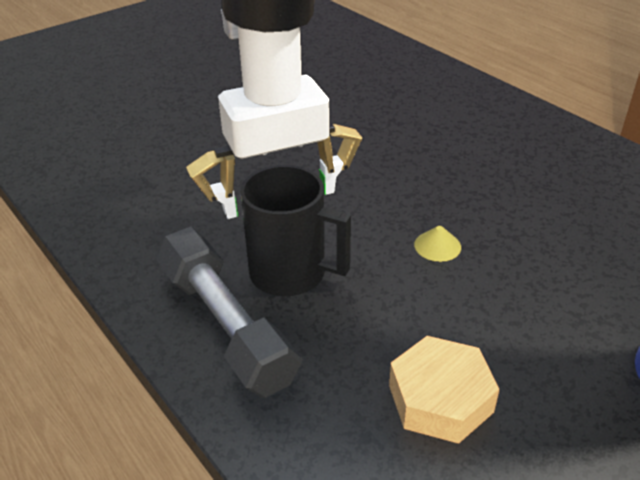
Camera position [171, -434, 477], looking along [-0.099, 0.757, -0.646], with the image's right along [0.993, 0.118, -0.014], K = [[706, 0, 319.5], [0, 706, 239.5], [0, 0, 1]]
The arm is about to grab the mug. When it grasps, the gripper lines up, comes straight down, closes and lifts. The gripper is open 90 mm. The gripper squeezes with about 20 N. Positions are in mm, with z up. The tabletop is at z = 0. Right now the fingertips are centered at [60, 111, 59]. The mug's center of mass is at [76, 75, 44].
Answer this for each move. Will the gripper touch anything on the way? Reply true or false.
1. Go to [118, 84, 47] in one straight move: true
